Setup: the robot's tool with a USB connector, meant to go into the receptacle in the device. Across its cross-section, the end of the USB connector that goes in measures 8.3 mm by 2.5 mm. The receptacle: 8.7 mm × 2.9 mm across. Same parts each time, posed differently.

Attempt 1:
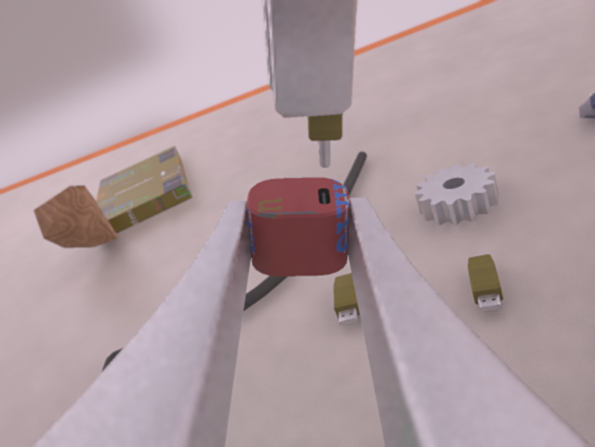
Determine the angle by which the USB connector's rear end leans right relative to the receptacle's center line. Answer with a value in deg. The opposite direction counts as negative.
-0.4

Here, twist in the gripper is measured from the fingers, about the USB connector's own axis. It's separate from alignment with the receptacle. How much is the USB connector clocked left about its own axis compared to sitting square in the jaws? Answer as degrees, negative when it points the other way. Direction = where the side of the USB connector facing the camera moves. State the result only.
6.4

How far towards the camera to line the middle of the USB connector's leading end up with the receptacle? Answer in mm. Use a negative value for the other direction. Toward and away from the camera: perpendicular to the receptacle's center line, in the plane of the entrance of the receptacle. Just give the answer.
0.1

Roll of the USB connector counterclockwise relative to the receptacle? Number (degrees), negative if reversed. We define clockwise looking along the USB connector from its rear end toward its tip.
0.0

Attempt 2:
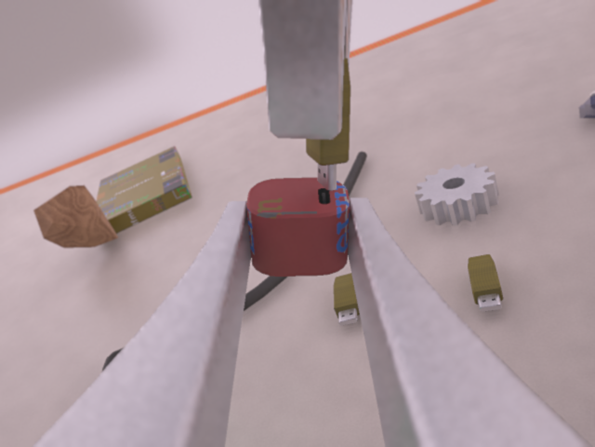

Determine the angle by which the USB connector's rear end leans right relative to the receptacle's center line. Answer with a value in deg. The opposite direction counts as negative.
0.1

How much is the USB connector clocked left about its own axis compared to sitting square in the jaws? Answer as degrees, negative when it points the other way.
-27.6

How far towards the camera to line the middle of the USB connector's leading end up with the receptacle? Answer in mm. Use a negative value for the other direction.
2.1

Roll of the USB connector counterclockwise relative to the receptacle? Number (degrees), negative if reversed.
18.1
